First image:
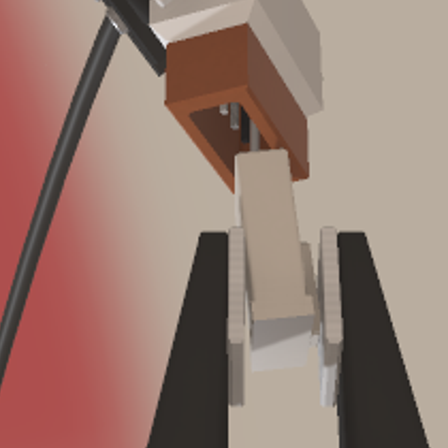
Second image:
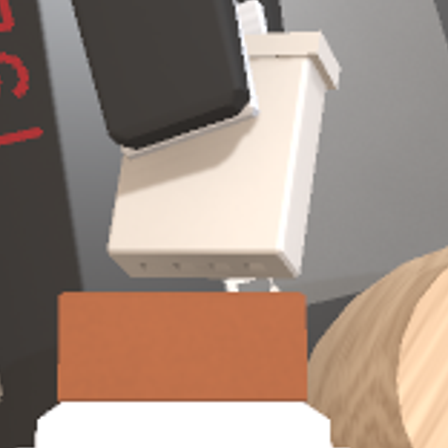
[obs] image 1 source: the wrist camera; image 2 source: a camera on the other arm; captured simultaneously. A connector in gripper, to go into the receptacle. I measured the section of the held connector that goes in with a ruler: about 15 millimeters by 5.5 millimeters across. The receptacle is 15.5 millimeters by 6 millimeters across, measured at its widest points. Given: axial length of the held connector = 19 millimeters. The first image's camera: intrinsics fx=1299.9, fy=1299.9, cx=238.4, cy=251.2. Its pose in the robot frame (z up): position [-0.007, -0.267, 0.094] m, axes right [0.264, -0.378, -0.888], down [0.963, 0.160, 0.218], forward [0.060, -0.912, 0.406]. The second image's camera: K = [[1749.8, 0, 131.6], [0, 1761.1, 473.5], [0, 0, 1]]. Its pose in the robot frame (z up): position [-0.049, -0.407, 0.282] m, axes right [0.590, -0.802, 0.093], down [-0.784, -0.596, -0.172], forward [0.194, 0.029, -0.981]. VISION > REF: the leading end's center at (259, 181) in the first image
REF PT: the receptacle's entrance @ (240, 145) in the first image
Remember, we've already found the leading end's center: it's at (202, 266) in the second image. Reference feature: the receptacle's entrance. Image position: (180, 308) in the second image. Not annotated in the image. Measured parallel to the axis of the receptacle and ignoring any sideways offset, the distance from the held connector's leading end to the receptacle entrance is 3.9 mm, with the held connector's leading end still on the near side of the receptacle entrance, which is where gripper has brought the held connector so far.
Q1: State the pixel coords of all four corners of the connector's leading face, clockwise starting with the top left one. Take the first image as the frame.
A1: (234, 151), (287, 146), (282, 207), (234, 212)

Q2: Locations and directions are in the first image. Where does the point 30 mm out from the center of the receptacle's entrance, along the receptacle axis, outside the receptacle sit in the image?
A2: (240, 399)

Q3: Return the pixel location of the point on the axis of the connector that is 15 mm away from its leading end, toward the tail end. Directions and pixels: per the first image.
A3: (276, 309)

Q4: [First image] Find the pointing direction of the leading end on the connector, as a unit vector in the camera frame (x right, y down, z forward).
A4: [-0.11, -0.92, 0.38]

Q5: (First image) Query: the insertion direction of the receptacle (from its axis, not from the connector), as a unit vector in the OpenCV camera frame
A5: [0.00, -0.87, 0.50]

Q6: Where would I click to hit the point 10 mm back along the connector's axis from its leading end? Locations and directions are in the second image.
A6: (219, 152)

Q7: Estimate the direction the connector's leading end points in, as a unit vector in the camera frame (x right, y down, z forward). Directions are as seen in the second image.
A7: [-0.15, 0.96, -0.24]

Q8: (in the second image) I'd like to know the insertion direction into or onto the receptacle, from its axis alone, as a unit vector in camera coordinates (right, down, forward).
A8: [0.00, 0.98, -0.19]

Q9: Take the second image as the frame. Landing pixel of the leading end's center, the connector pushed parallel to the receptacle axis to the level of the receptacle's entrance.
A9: (202, 313)

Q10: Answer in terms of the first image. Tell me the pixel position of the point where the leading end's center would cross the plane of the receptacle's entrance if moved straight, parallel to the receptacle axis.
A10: (259, 151)

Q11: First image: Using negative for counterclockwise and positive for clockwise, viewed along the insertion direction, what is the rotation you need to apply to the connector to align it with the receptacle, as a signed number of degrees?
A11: -22°

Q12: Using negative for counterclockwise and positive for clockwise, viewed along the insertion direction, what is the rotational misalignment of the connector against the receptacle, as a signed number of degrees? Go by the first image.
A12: +22°

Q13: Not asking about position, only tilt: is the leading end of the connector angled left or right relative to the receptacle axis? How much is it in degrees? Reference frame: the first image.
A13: left, 6°

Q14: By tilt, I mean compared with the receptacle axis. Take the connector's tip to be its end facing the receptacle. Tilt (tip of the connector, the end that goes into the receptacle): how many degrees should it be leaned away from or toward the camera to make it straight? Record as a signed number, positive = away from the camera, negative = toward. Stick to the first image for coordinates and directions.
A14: 7°

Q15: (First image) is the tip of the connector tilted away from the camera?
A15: no

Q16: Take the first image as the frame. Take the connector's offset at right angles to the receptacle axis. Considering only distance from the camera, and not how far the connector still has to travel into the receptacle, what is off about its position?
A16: It is too far from the camera

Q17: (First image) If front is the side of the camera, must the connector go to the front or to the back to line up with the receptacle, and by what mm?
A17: To the front, 1.1 mm.

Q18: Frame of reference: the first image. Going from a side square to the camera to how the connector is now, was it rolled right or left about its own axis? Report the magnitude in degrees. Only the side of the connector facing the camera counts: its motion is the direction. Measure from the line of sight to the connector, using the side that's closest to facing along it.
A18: right, 4°

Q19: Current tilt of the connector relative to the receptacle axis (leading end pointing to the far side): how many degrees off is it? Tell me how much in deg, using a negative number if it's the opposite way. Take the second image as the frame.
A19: -4

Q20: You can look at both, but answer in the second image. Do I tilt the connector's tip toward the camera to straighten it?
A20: No.

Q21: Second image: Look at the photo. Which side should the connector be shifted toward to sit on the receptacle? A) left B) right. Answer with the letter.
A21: A
